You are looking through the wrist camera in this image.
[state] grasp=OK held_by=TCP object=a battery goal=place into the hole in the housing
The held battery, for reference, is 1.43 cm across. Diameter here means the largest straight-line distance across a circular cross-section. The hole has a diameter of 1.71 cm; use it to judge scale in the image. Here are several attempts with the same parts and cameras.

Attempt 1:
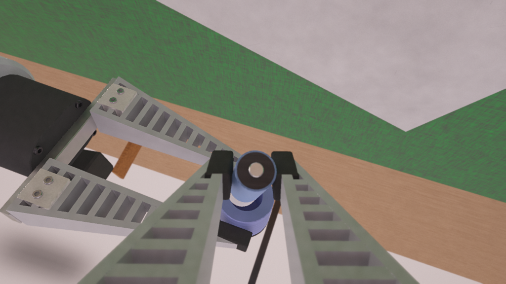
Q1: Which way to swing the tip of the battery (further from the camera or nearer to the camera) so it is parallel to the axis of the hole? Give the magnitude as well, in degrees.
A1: Nearer, 16°
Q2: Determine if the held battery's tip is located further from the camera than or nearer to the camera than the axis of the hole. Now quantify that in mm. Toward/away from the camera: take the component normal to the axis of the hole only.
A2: Nearer, 3.6 mm
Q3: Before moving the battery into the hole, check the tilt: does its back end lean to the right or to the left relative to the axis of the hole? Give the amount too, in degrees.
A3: Right, 5°
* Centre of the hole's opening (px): [246, 195]
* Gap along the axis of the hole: 12.1 mm

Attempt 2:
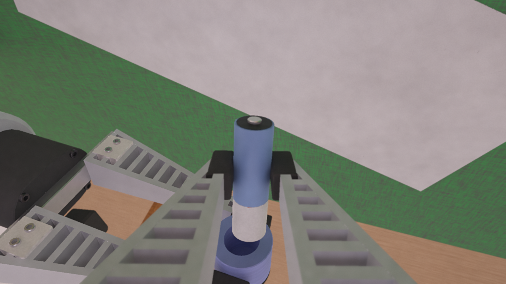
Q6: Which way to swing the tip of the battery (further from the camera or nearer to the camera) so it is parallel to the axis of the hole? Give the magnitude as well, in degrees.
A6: Further, 15°
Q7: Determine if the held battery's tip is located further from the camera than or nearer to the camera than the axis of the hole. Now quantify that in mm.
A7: Nearer, 6.0 mm
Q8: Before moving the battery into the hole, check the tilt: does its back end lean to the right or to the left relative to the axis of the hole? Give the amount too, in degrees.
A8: Right, 2°
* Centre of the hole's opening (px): [241, 238]
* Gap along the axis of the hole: 16.4 mm

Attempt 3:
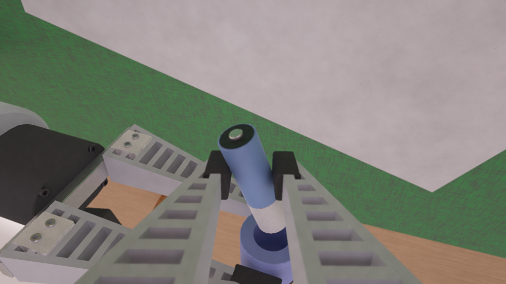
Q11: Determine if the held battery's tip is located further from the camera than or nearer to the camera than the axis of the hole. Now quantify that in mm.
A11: Further, 2.4 mm
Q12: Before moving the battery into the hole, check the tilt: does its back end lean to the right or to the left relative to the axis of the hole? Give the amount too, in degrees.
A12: Left, 18°
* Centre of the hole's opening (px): [272, 234]
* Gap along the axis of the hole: 7.6 mm

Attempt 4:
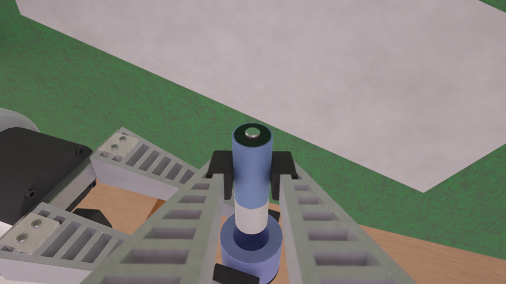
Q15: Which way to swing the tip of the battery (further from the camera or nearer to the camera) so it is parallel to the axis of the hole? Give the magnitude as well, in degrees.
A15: 0°
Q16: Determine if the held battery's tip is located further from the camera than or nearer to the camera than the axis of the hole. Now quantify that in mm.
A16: 0.0 mm
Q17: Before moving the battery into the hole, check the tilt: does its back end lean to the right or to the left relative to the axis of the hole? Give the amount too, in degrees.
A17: 0°
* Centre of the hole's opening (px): [251, 234]
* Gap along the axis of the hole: 10.6 mm

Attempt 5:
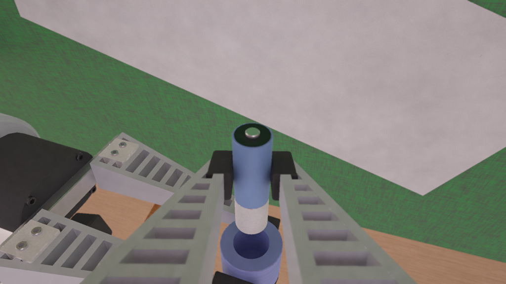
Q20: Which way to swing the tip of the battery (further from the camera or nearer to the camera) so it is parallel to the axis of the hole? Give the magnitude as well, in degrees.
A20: 0°
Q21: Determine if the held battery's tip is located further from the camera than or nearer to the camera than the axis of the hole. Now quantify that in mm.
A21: Further, 2.3 mm
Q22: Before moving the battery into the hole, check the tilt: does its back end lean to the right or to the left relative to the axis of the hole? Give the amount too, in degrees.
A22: 0°
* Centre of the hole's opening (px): [251, 242]
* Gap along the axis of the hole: 13.4 mm

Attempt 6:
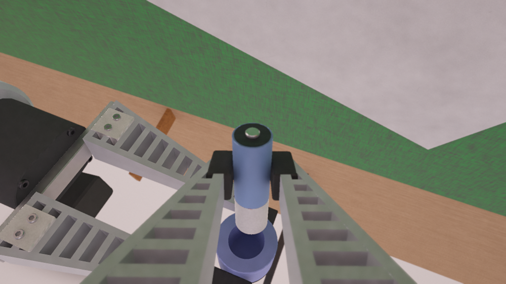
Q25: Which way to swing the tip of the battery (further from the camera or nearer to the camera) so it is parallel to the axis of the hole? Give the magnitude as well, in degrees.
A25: Further, 15°
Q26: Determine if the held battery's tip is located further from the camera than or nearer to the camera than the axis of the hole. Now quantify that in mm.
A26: Further, 5.2 mm
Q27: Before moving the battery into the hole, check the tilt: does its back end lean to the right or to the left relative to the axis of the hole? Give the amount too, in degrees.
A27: Left, 3°
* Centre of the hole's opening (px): [246, 240]
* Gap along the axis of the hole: 11.9 mm

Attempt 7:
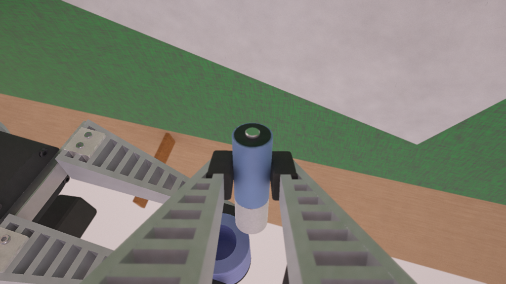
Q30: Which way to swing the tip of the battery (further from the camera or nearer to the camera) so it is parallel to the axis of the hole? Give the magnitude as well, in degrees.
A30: Further, 12°
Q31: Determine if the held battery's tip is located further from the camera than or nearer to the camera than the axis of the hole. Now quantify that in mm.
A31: Further, 1.3 mm
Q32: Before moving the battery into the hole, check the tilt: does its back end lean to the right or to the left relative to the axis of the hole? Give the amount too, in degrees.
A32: Right, 5°
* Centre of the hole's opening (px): [218, 241]
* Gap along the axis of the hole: 12.8 mm

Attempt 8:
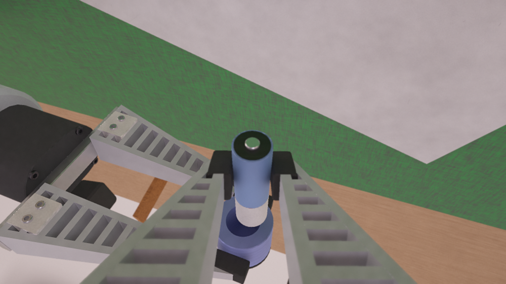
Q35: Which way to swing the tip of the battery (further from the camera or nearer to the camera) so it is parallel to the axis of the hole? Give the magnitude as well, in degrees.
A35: Nearer, 2°
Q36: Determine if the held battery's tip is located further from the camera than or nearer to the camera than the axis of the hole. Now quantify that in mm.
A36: Nearer, 1.5 mm
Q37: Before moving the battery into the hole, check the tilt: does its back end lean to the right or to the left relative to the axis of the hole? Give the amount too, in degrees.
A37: 0°
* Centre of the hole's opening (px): [243, 220]
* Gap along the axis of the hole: 10.1 mm
